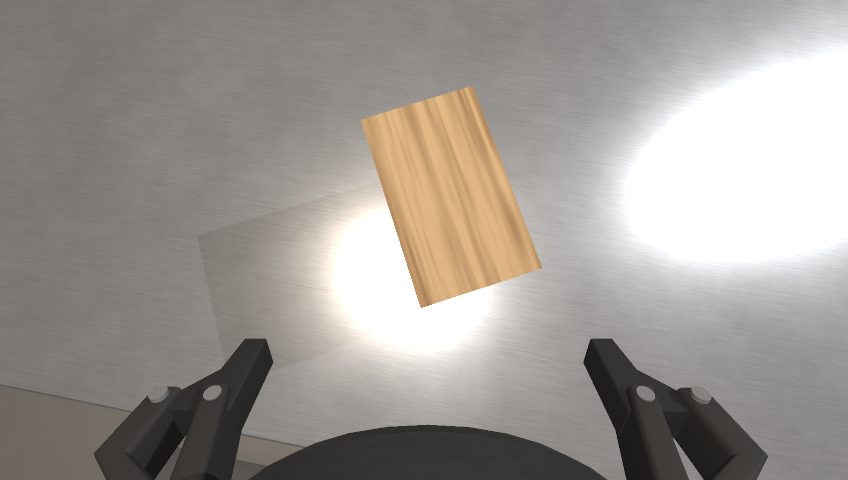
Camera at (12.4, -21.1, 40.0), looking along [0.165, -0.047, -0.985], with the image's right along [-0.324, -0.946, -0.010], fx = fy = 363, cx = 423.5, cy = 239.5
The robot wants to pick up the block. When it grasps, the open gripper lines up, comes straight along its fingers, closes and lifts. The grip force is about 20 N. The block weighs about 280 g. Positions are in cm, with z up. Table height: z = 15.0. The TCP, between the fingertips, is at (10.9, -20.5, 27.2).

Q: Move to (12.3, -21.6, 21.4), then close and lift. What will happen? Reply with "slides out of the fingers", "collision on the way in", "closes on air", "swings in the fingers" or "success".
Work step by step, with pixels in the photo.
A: Open fingertips: (332, 300) and (545, 300)
Their height above the table: 6.4 cm
Way in: clear.
The fingers overlap it by 1.2 cm from their tips.
They meet a corner or a slope.
That's too steep for friction to hold.
Answer: slides out of the fingers

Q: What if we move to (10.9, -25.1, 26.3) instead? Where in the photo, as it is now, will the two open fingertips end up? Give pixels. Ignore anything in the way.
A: (397, 307) and (690, 306)

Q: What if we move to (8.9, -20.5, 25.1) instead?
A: (305, 392) and (583, 393)
